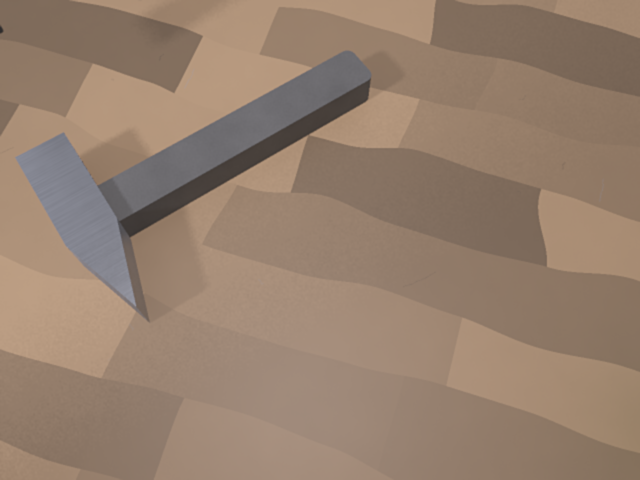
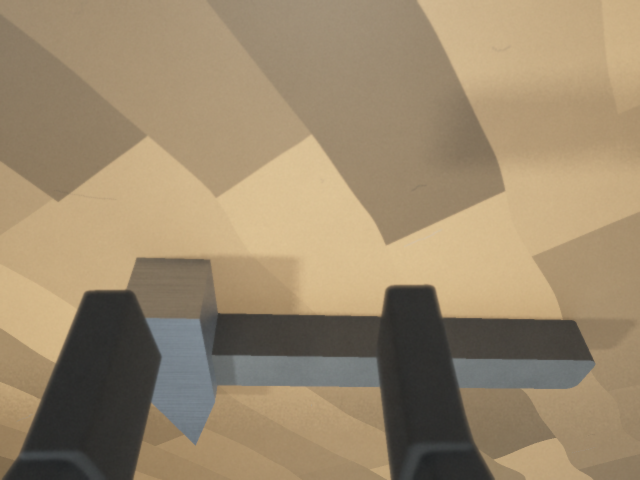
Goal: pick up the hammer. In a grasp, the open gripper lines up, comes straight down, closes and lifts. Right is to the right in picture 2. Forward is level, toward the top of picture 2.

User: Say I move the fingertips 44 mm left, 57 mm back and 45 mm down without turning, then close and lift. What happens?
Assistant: It's held firmly, and lifts cleanly.
